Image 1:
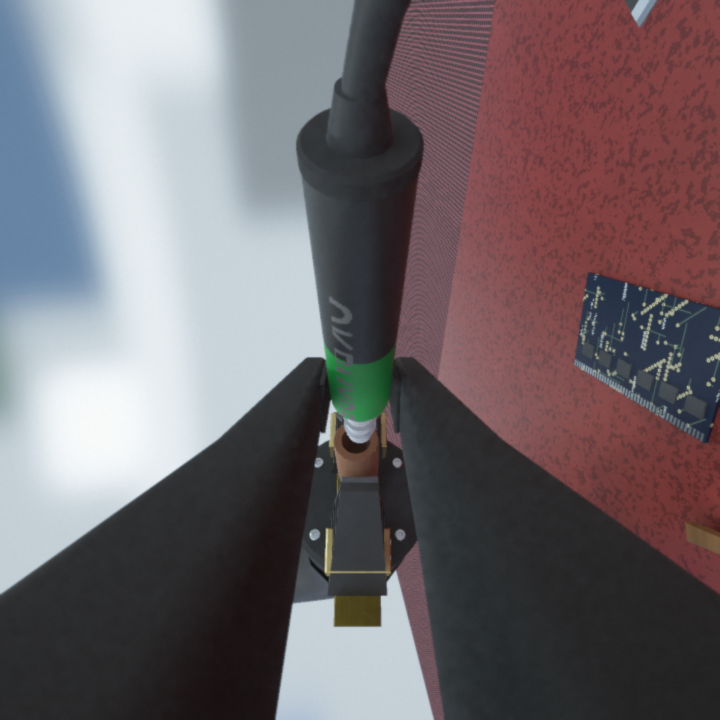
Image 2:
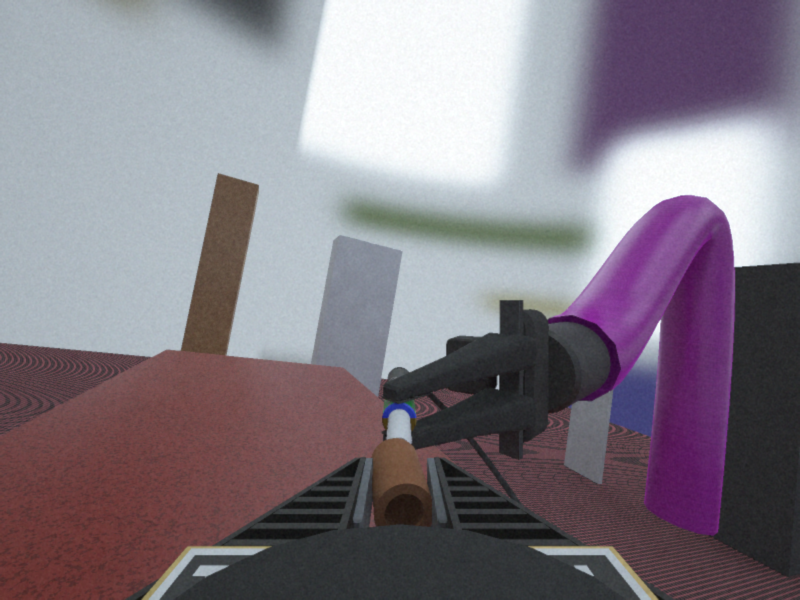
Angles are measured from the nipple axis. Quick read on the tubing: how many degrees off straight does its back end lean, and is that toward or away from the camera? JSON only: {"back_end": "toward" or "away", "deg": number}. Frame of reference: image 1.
{"back_end": "toward", "deg": 7}
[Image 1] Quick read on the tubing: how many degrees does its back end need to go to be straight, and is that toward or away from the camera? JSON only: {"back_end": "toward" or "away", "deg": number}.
{"back_end": "away", "deg": 7}
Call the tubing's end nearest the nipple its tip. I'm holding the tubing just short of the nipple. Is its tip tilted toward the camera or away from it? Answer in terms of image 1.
Away from the camera.
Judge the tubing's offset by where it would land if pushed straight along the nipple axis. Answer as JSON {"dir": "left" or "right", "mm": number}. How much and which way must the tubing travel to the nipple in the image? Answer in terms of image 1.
{"dir": "right", "mm": 1}
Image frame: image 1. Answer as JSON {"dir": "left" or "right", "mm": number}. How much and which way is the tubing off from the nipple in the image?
{"dir": "left", "mm": 1}
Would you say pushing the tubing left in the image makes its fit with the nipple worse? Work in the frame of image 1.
Yes
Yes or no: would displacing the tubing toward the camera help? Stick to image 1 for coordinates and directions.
Yes
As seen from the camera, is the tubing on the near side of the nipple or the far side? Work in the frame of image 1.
far
